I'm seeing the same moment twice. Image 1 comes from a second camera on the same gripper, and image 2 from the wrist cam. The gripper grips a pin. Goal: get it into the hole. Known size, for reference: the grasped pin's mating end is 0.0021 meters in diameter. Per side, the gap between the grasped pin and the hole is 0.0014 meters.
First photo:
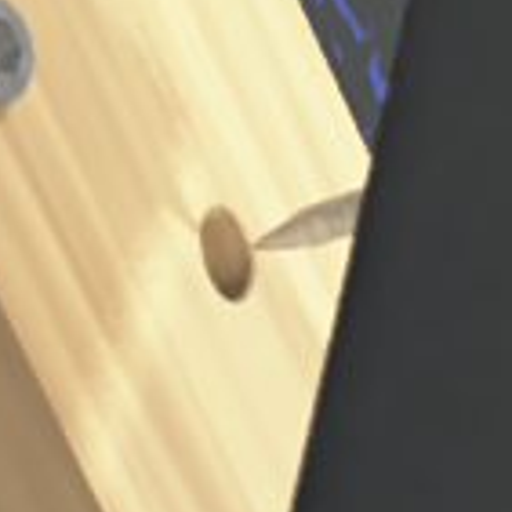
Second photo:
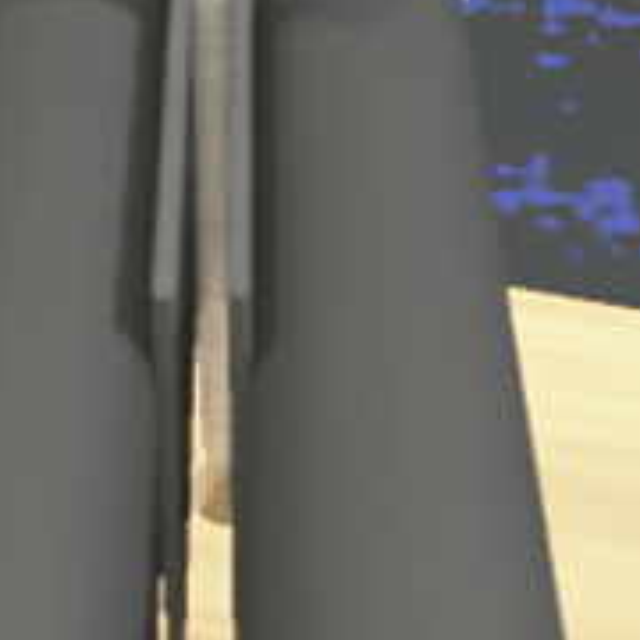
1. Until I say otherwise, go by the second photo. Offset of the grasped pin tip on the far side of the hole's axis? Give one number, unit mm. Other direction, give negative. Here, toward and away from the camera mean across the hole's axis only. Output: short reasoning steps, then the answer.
The second photo: tip at (220, 478), hole at (232, 486)
The first photo: tip at (251, 247), hole at (228, 251)
Let g be the gap along the axis, d the offset away from the second photo's camera, and s the offset to the right in the second photo
s ≈ -0.6 mm
In the second photo it looks 0.4 mm out along the axis: 0.64 g + 0.77 d = 0.4
In the first photo it looks 1.1 mm out along the axis: 0.88 g + 0.37 d + 0.31 s = 1.1
Solving: g = 1.9 mm, d = -1.1 mm
Answer: -1.1
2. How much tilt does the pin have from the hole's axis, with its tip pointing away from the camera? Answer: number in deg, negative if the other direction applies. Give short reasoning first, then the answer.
If it were straight, the pin would be seen about 40° from end-on
It's seen about 40° from end-on
Its tail end leans 40 - 40 = 0°
Answer: 0
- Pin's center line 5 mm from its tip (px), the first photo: (340, 216)
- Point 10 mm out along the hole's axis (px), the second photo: (230, 356)
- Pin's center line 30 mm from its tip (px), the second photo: (212, 44)
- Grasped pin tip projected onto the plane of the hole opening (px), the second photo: (220, 503)
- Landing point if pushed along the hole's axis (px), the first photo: (217, 259)
